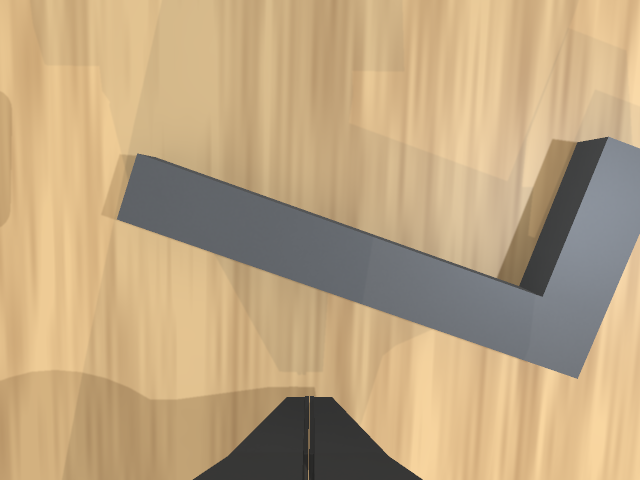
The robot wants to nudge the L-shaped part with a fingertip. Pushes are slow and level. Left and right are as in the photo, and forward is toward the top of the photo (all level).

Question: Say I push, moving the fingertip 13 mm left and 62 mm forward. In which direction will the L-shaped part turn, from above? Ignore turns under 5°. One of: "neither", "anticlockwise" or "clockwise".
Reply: clockwise

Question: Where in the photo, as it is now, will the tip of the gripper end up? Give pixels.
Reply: (262, 194)

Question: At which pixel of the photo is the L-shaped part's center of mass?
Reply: (420, 255)

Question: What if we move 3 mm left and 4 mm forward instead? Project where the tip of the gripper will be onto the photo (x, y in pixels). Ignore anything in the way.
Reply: (298, 395)
